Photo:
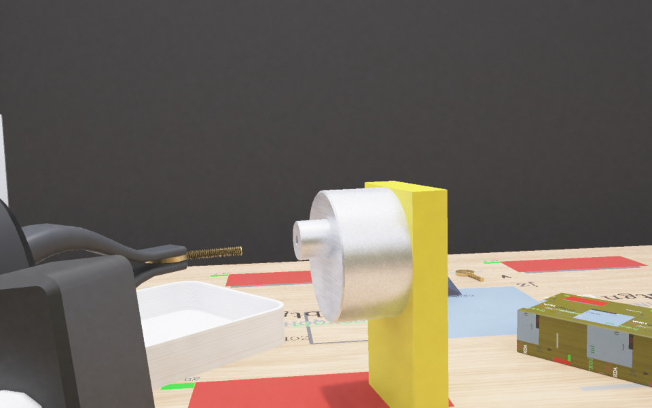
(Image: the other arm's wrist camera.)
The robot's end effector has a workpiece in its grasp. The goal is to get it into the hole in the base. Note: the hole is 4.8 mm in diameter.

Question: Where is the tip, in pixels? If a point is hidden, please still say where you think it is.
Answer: (241, 250)
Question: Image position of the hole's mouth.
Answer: (297, 240)
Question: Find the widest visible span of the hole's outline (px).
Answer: 11
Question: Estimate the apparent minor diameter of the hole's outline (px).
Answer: 2
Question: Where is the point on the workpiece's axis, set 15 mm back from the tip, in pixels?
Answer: (206, 253)
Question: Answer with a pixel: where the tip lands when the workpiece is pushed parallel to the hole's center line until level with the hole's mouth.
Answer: (298, 246)
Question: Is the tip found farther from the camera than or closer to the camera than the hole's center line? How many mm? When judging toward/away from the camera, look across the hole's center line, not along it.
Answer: 2.9 mm closer
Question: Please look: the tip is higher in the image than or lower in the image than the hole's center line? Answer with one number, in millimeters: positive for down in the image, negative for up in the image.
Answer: 2.6
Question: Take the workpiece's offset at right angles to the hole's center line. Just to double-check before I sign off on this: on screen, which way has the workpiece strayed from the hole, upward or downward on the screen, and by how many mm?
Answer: Downward, 2.6 mm
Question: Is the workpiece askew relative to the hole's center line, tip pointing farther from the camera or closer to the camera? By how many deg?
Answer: 0°
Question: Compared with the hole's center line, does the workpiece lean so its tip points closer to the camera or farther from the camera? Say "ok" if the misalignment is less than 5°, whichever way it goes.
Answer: ok
